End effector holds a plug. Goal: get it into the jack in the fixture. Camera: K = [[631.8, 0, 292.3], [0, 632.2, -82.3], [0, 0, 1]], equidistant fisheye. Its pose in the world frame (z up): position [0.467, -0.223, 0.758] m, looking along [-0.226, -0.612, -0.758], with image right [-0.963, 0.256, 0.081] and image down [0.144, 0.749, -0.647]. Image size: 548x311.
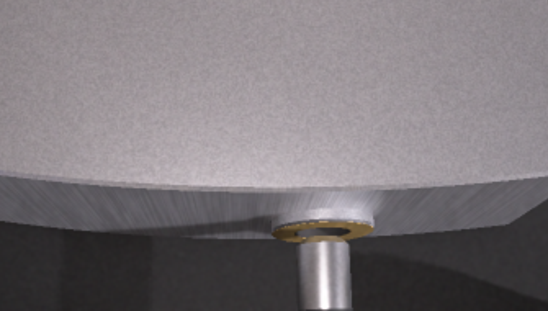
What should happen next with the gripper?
Shift the plug 2.4 mm away from the camera. Then push it straight in.
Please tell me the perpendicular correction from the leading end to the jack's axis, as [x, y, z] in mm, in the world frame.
[-0.4, 0.1, -2.4]
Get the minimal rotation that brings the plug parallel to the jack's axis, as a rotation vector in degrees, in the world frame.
[1, 0, 1]
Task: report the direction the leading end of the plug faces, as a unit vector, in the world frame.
[-0.24, -0.97, 0.01]
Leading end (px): (322, 238)
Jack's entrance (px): (322, 232)
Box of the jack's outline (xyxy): [294, 226, 351, 238]
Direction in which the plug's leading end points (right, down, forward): [-0.02, -0.77, 0.64]
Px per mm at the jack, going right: 8.0
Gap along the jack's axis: 1.3 mm
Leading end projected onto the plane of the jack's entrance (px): (321, 228)
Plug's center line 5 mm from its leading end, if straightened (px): (324, 278)
